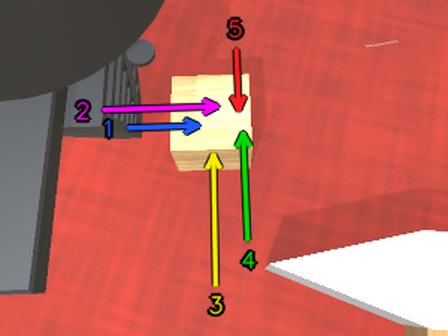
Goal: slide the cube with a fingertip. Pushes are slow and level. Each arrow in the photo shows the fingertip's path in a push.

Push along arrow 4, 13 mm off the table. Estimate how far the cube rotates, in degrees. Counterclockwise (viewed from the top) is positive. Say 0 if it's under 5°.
28
